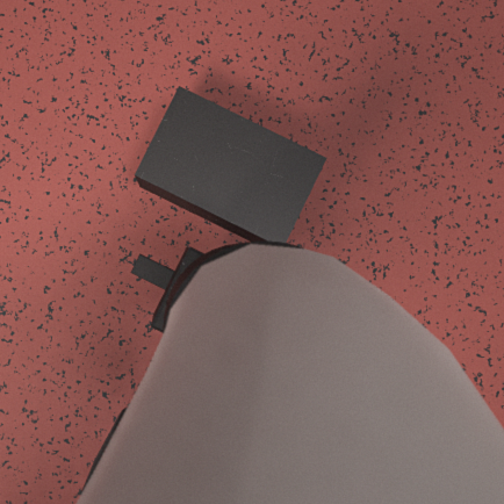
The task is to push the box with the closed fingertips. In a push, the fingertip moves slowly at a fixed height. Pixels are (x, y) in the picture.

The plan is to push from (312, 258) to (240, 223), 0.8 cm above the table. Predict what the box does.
It slides, and turns clockwise by about 15° (seen from above).
